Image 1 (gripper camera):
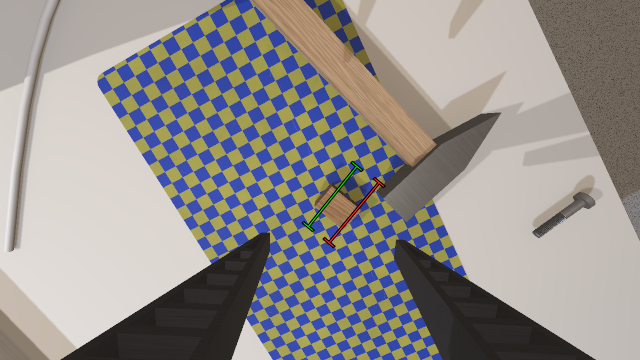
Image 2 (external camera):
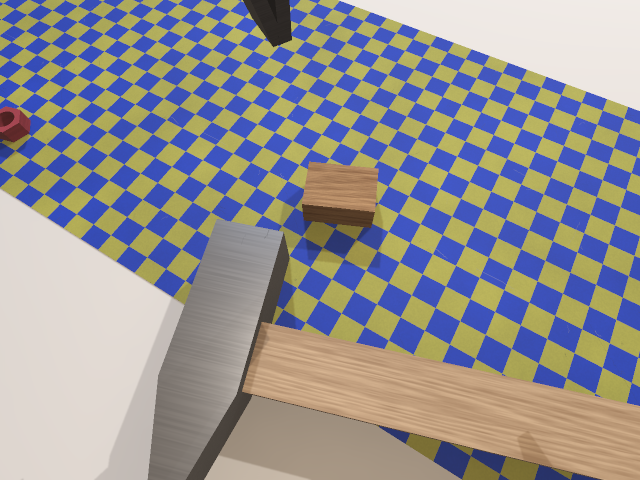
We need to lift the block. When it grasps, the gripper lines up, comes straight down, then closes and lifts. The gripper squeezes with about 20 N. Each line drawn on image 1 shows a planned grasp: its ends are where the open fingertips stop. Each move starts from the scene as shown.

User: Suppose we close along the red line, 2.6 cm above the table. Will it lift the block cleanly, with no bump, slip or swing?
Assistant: No

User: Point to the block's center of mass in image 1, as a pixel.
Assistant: (337, 205)

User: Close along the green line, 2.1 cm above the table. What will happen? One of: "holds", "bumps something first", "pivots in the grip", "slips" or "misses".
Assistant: misses
